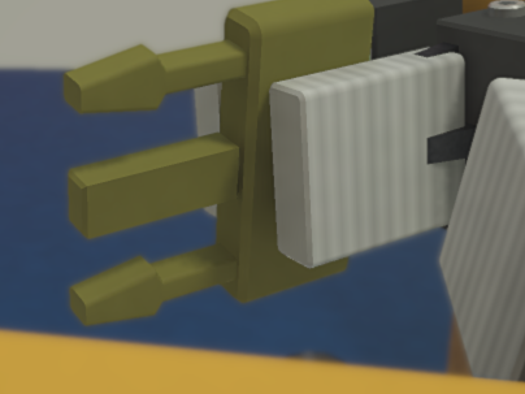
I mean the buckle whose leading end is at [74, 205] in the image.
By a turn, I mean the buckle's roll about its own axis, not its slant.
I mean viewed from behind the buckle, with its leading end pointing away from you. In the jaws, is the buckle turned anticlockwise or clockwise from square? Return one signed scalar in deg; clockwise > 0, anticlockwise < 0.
-11.0
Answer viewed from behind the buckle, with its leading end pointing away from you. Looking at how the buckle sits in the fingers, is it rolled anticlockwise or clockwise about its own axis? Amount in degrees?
11.0 degrees anticlockwise
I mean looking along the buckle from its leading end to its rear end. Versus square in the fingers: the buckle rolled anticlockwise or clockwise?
clockwise
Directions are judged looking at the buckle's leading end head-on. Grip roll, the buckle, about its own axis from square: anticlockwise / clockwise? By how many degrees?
11.0 degrees clockwise
